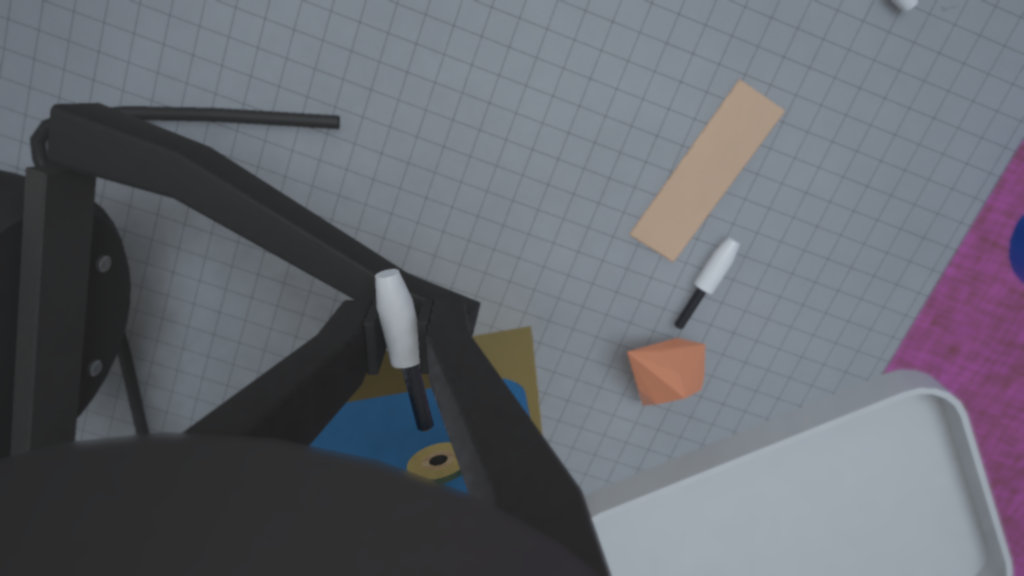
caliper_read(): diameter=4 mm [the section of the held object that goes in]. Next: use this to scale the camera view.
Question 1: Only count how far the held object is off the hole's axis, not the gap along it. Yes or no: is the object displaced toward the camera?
No

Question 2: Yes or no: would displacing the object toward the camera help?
Yes

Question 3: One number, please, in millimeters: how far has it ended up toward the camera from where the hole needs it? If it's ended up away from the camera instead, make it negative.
-0.7 mm

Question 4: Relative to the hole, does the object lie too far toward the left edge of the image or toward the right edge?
It lies too far toward the left edge.

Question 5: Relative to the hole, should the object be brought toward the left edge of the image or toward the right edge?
It should be brought toward the right edge.

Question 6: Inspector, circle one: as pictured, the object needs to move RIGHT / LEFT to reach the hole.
Right
